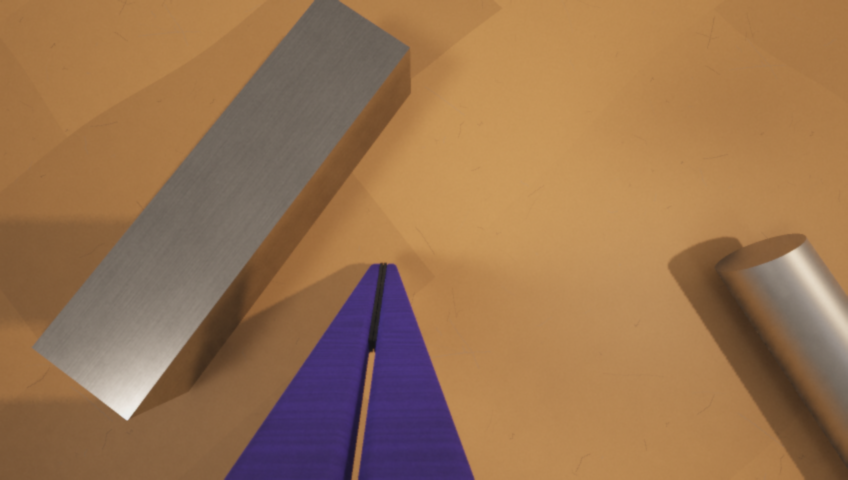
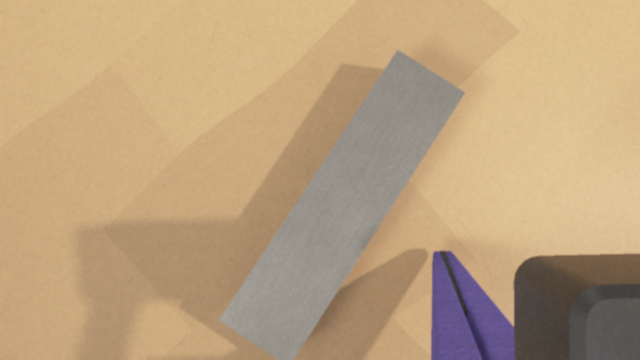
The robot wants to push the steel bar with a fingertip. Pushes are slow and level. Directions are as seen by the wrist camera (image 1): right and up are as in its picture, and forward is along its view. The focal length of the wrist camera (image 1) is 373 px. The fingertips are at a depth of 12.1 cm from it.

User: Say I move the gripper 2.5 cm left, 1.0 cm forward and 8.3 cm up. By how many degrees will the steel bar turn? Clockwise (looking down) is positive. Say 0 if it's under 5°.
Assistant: -27
